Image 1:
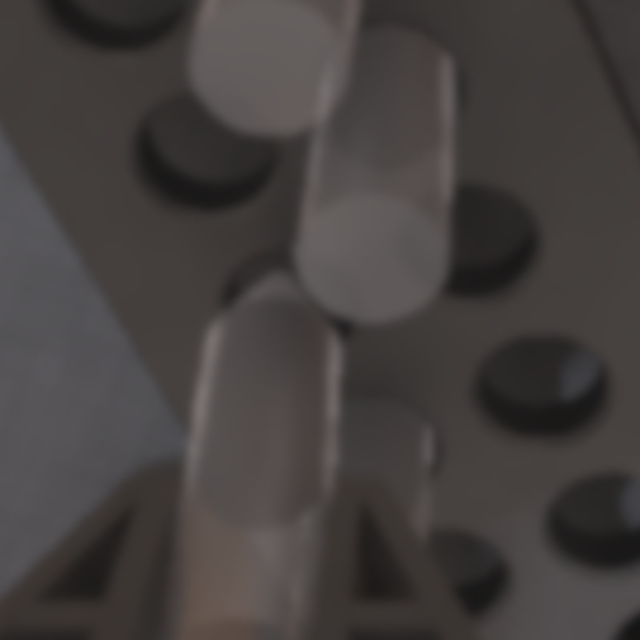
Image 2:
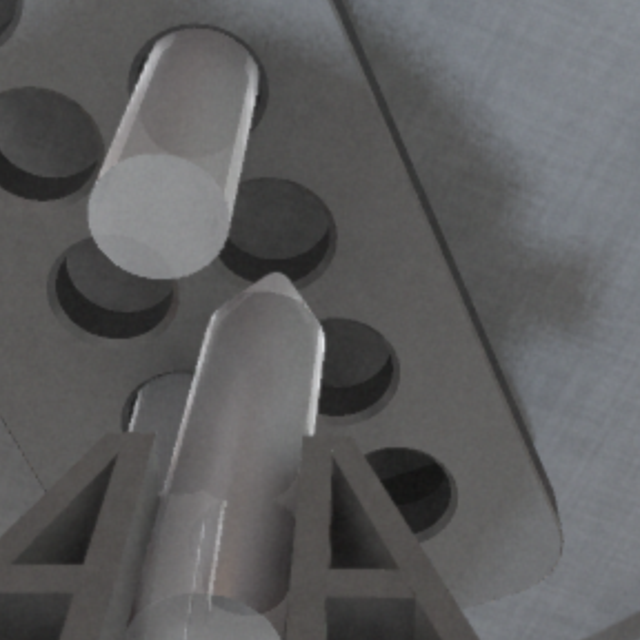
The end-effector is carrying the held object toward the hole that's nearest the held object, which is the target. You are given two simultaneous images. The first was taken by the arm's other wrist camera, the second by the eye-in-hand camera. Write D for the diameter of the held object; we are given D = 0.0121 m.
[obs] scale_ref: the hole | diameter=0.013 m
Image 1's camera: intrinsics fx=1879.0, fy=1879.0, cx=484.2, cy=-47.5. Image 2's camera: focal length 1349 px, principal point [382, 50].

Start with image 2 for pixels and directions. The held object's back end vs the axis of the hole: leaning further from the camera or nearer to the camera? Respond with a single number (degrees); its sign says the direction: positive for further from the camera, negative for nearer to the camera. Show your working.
If it were straight, the held object would be seen about 31° from end-on
It's seen about 33° from end-on
Its back end leans 33 - 31 = 2° further from the camera, so its leading end points nearer to the camera
=> 2
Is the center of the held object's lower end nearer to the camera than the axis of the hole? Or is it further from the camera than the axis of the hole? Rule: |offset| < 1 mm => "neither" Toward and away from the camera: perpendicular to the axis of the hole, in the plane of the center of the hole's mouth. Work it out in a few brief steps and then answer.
Image 2: leading end at [276, 284], hole at [270, 237]
Image 1: leading end at [279, 285], hole at [292, 311]
Let g be the gap along the axis, d the offset away from image 2's camera, and s the offset to the right in image 2
s ≈ 1.4 mm
In image 2 it looks 5.0 mm out along the axis: 0.49 g + 0.87 d - 0.01 s = 5.0
In image 1 it looks -2.2 mm out along the axis: 0.58 g - 0.81 d + 0.04 s = -2.2
Solving: g = 2.3 mm, d = 4.5 mm
=> further
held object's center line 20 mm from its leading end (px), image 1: [266, 414]
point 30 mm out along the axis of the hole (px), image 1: [259, 520]
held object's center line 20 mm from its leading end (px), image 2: [254, 397]
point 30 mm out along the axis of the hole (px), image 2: [246, 403]
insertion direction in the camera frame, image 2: [-0.01, -0.36, 0.93]
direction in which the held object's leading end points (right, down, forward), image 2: [0.03, -0.38, 0.93]
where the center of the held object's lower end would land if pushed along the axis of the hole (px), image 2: [277, 273]
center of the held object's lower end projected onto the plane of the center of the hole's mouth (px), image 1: [282, 272]
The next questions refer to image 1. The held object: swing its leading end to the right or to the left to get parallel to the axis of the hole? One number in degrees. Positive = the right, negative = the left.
2
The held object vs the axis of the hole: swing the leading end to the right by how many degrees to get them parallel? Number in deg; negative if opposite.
2
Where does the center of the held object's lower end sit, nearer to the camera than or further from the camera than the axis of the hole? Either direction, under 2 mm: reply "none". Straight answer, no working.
nearer
